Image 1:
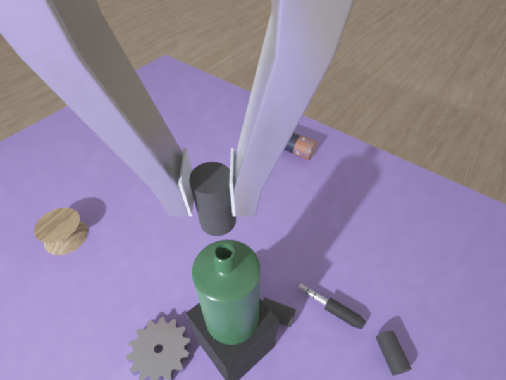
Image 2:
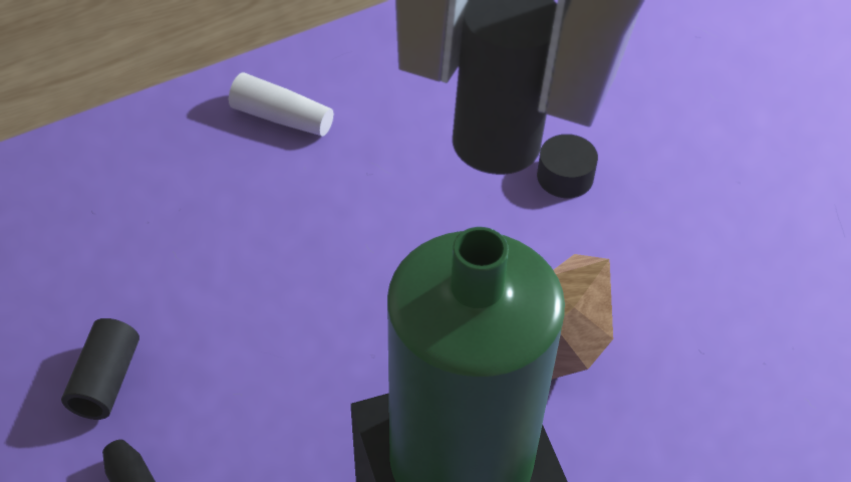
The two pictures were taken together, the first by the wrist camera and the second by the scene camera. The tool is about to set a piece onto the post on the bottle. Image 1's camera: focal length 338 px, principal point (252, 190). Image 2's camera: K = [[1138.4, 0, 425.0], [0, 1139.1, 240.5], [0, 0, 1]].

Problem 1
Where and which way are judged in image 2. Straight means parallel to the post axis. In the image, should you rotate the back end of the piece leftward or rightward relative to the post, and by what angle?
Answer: Leftward, 1.6°
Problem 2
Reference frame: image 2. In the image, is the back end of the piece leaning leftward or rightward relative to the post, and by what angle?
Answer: Rightward, 1.6°
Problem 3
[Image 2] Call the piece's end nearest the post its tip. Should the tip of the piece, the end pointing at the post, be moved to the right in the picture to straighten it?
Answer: Yes
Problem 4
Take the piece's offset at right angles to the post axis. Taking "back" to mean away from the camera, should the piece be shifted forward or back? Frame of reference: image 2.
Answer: forward
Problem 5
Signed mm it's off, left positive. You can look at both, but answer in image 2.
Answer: -1.1 mm
